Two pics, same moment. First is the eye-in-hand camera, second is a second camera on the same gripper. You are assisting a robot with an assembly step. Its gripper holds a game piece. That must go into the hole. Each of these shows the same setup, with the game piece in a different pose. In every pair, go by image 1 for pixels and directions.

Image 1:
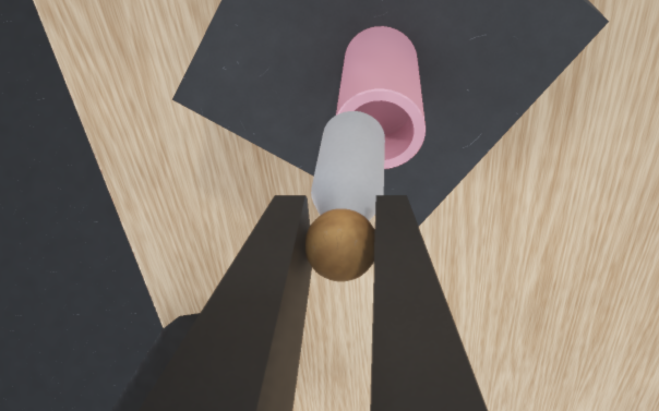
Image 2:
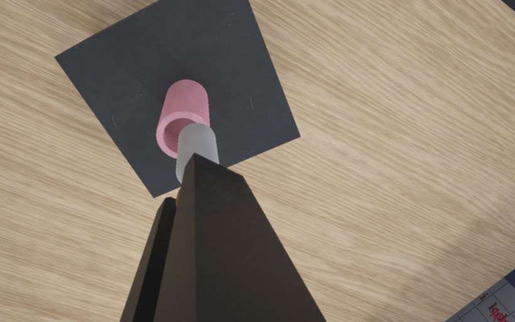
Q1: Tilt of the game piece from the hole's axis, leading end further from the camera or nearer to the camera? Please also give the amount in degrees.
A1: Further, 1°
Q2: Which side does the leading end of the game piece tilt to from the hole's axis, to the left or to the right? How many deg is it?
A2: Right, 1°
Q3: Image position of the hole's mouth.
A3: (379, 131)
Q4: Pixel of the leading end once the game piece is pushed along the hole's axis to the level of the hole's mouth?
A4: (355, 119)

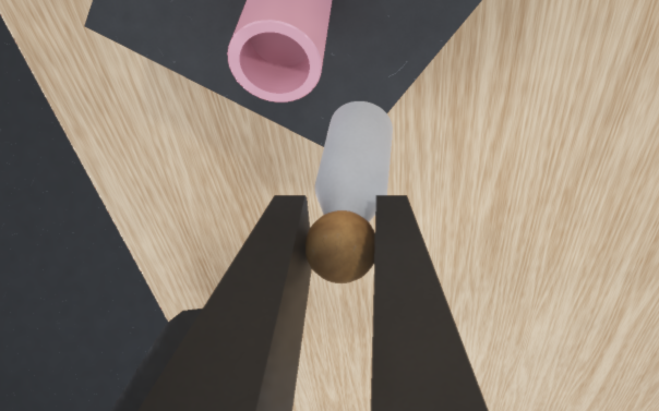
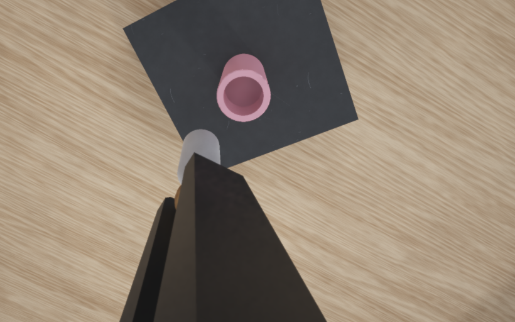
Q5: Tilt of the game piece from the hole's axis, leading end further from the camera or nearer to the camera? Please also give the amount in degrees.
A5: Further, 4°
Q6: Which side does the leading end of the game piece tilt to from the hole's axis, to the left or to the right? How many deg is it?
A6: Right, 4°
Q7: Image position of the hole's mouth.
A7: (274, 64)
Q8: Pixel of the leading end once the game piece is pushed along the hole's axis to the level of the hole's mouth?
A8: (363, 84)

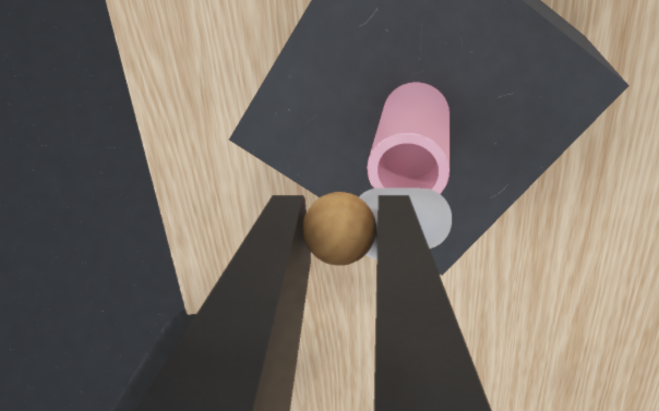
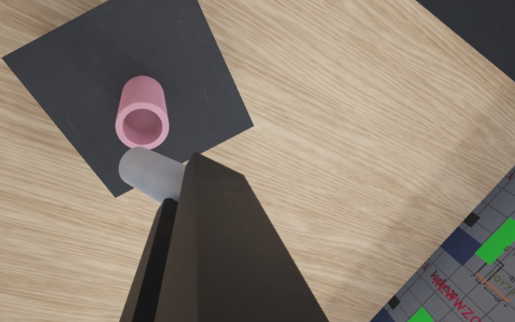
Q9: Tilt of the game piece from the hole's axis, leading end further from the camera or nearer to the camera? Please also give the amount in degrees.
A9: Further, 26°
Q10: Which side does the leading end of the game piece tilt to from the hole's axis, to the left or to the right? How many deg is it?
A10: Right, 23°
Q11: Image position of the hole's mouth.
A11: (407, 171)
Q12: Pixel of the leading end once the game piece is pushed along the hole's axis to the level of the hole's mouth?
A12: (427, 172)

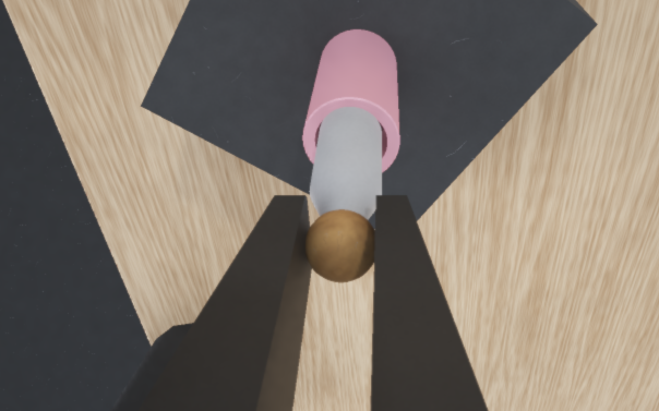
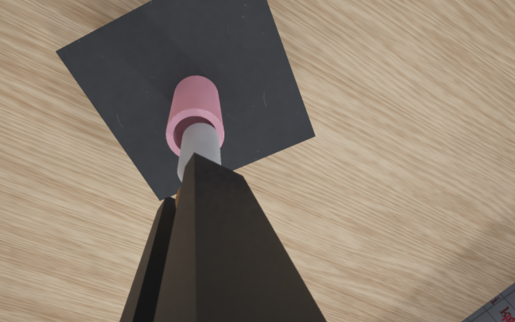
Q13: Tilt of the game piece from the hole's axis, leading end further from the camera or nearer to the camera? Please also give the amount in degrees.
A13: Nearer, 1°
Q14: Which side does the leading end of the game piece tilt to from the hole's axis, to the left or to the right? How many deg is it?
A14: 0°
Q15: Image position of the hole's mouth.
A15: (351, 142)
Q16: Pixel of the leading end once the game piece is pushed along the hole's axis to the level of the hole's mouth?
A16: (350, 132)

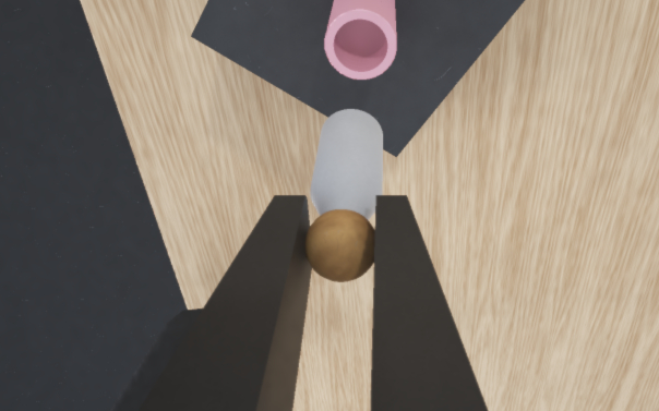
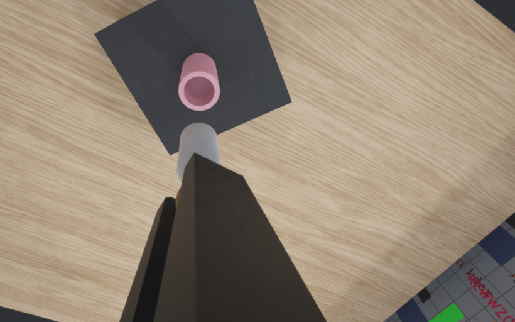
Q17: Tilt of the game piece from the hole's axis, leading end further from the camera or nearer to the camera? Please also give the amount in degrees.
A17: 0°
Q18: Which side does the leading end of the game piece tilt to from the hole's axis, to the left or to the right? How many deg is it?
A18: 0°
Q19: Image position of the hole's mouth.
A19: (360, 46)
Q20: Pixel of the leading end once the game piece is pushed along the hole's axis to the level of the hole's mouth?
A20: (360, 46)

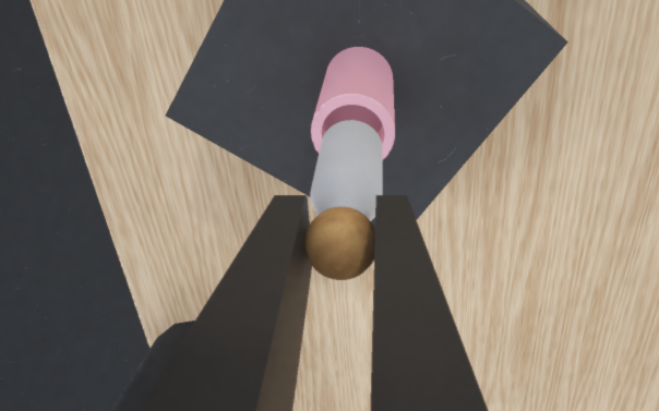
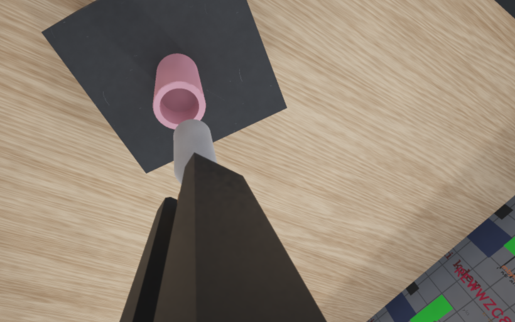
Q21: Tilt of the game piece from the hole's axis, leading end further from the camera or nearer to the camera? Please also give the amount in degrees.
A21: 0°
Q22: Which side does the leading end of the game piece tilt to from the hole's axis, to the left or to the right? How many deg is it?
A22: 0°
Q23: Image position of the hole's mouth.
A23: (352, 134)
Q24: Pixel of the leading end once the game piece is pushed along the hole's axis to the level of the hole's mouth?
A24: (355, 115)
